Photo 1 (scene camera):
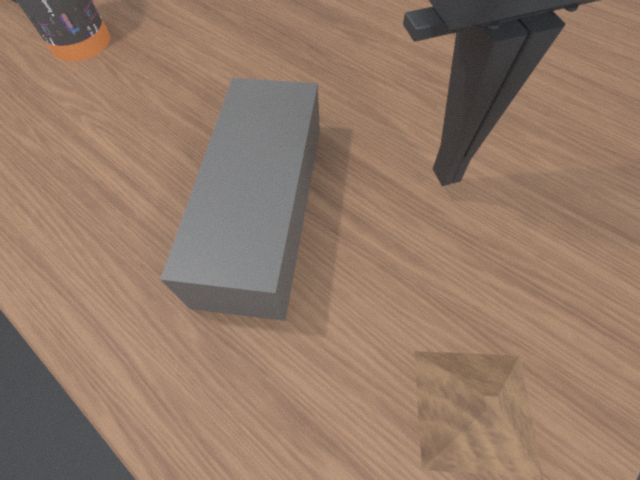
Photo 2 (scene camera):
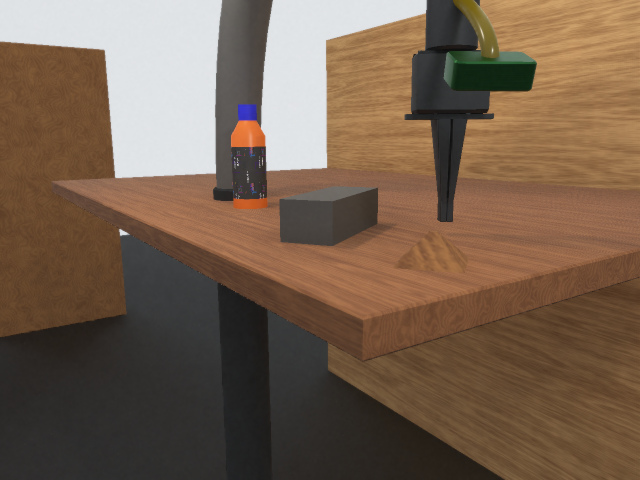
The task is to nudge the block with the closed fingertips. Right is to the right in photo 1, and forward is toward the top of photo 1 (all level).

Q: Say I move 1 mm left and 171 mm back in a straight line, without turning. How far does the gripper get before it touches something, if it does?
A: About 118 mm
